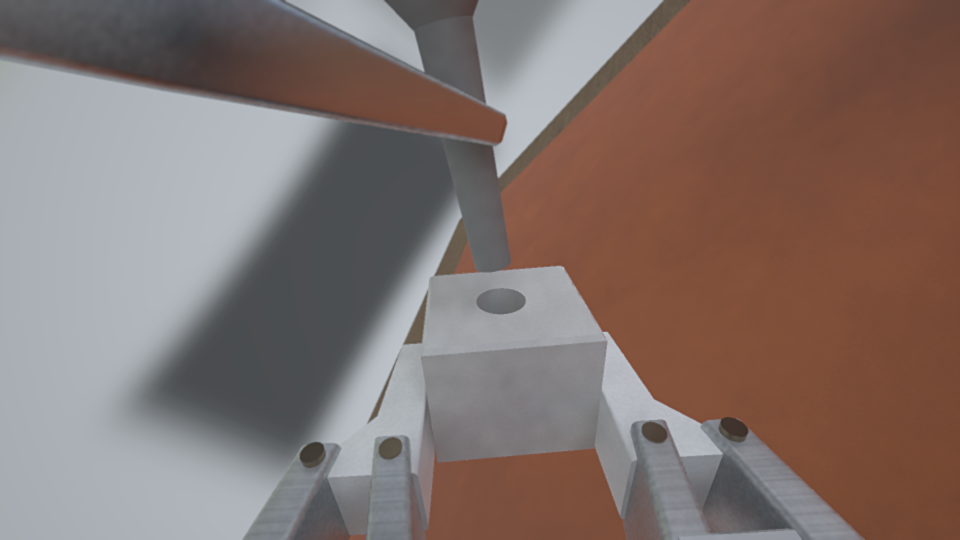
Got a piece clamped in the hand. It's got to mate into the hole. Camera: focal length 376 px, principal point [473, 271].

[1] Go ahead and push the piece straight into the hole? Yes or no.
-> No. Swing the piece's back end 8° to the right, pivoting on its leading end. Shift the piece 1.5 mm to the right and 3.6 mm further from the camera. Then push it straight in.

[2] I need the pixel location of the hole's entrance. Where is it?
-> [500, 300]

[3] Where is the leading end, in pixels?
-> [493, 263]

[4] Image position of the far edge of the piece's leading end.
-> [492, 256]

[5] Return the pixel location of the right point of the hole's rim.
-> [525, 299]

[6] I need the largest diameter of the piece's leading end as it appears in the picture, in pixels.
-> 37

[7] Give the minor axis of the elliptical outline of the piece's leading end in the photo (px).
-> 16

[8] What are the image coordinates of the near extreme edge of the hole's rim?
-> [501, 314]

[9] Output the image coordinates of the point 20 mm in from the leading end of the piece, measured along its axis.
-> [475, 177]

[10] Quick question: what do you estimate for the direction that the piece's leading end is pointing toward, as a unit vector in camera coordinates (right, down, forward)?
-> [0.21, 0.88, 0.44]

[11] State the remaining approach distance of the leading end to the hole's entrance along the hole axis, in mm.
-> 12.1 mm

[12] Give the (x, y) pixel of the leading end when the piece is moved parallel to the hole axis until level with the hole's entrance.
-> [495, 308]

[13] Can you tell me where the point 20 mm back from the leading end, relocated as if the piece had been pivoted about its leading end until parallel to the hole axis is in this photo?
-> [489, 175]

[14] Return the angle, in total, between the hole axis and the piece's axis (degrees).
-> 8
